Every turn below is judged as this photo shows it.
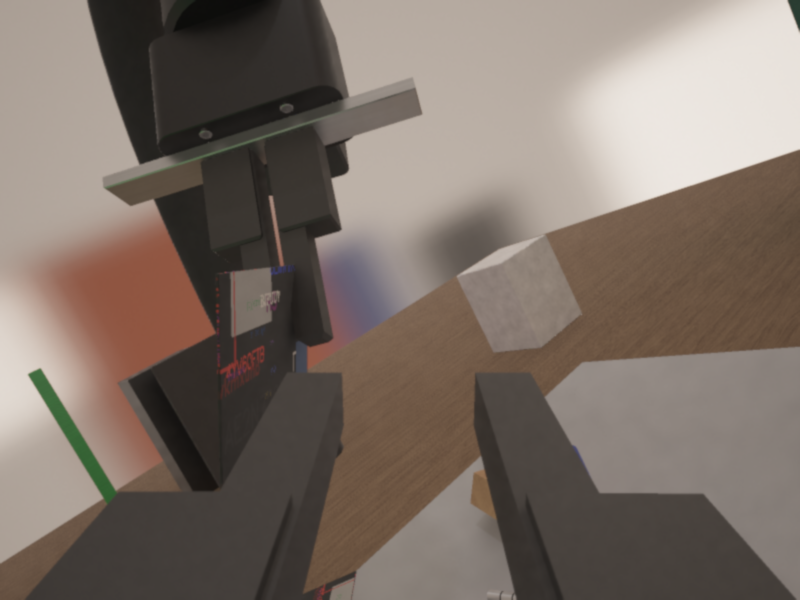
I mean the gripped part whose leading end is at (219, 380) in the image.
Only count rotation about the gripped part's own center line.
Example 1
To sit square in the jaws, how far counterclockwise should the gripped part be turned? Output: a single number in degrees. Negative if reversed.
17
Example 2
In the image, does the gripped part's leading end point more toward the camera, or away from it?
toward
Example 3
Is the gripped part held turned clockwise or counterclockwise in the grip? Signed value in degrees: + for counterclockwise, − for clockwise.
-17
